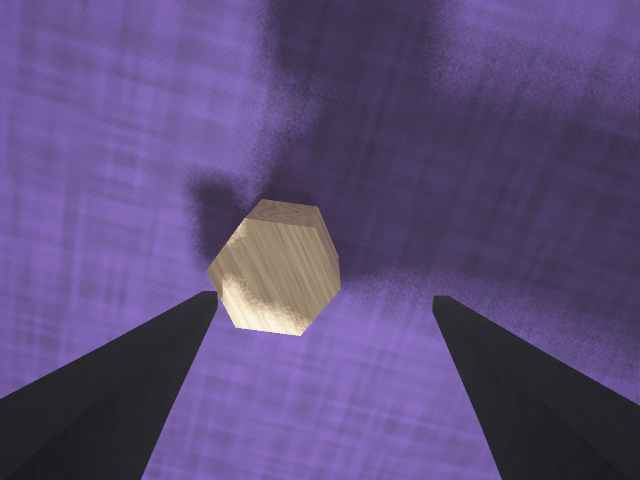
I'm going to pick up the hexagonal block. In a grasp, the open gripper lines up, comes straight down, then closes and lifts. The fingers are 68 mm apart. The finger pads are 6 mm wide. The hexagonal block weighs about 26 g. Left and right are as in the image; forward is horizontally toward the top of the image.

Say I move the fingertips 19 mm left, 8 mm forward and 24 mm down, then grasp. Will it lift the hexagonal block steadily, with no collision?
Yes.

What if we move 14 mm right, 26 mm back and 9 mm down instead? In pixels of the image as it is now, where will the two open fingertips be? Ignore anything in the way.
(267, 354) and (458, 358)

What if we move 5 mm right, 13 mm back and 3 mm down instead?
(237, 328) and (441, 332)
